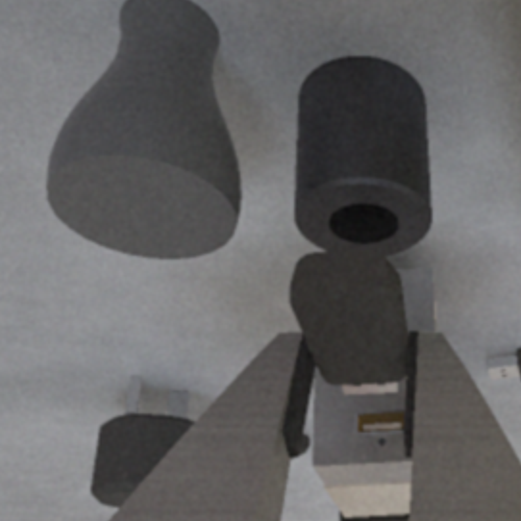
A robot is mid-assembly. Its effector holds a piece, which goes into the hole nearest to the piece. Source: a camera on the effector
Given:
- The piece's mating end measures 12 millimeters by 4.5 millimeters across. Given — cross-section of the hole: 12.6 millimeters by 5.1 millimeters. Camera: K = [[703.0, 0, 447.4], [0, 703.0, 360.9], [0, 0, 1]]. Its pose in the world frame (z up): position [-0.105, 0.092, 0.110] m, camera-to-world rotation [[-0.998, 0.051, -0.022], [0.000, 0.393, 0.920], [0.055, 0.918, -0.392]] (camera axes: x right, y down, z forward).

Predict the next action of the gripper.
It's lined up and straight, so slide it straight in.
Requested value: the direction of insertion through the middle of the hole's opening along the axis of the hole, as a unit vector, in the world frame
[0.00, 1.00, 0.00]
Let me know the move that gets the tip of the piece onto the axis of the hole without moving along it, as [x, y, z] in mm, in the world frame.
[0.0, 0.0, 0.1]
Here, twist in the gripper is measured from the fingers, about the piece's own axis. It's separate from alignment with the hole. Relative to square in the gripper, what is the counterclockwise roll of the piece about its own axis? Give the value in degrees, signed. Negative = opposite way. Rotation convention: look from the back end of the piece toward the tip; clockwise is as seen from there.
3
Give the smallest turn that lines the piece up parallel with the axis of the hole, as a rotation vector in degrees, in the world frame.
[0, 0, 0]
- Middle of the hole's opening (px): [381, 422]
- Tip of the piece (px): [371, 384]
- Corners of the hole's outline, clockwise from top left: [357, 414], [405, 411], [406, 430], [357, 432]
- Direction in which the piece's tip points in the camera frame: [0.00, 0.39, 0.92]
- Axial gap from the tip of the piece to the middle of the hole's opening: 26.8 mm
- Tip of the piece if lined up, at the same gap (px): [371, 384]
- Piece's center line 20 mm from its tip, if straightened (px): [361, 347]
